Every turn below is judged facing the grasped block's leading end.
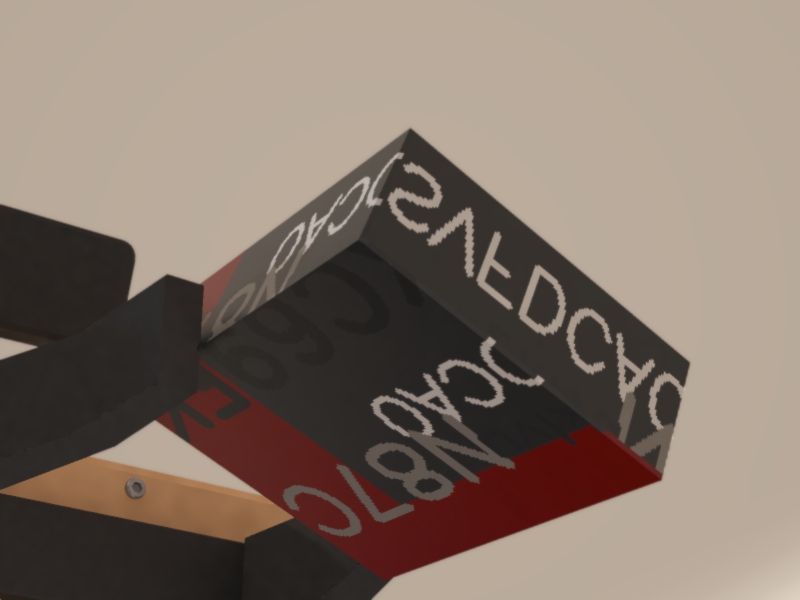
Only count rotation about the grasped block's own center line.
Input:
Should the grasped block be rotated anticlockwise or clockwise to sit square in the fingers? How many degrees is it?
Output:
22 degrees anticlockwise
